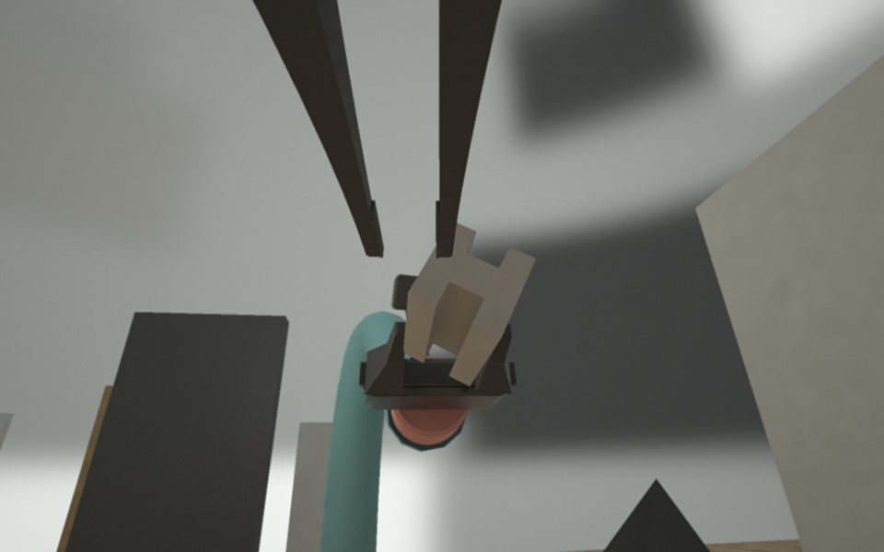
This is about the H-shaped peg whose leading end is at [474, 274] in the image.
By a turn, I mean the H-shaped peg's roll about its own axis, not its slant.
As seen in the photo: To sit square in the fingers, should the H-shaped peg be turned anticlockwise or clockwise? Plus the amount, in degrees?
Anticlockwise, 27°

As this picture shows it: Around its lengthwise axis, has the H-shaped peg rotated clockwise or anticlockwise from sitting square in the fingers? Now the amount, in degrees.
Clockwise, 27°

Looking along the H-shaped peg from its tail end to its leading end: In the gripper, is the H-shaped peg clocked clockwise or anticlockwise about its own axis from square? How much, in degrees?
Anticlockwise, 27°
